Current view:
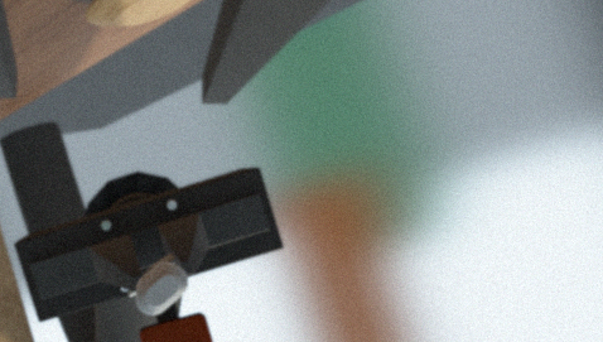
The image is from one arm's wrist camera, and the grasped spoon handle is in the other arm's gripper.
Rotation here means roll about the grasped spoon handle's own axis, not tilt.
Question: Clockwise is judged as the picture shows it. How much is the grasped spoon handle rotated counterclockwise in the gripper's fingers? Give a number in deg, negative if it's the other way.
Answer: +22.6
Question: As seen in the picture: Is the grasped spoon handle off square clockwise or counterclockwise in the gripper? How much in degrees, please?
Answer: 22.6° counterclockwise
